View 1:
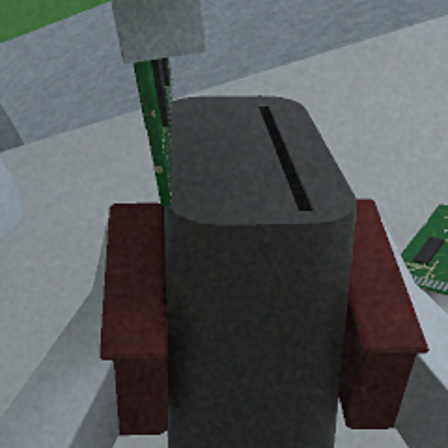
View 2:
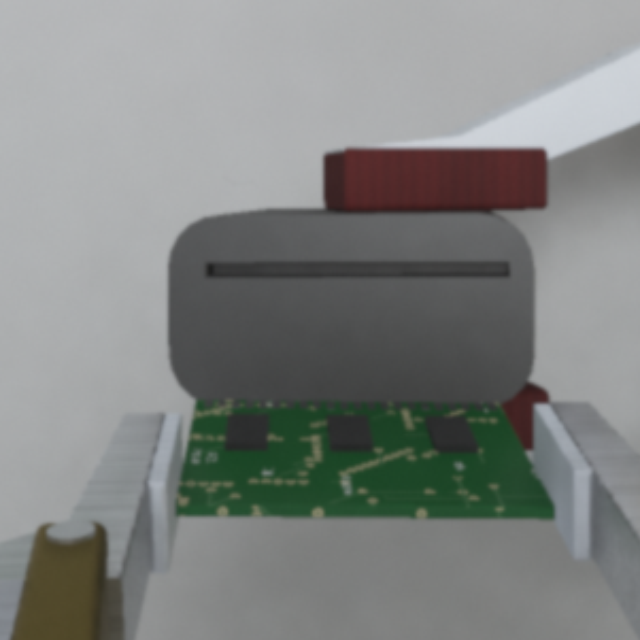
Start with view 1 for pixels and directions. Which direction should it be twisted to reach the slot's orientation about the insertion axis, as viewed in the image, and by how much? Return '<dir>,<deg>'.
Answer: counterclockwise,2
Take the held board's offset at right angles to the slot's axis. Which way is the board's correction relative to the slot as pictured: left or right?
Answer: Right
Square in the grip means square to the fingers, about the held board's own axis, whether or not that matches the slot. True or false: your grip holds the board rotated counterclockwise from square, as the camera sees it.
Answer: False
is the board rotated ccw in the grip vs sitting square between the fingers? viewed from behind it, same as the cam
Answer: no
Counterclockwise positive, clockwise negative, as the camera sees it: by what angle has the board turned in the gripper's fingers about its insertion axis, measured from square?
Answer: -2°
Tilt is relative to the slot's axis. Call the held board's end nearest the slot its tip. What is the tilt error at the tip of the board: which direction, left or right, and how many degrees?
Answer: Right, 7°
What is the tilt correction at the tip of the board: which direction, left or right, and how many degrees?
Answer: Left, 7°
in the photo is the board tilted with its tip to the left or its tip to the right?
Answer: right
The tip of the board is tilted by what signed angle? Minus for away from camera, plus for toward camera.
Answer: -8°
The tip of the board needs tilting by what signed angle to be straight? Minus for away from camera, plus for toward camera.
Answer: +8°
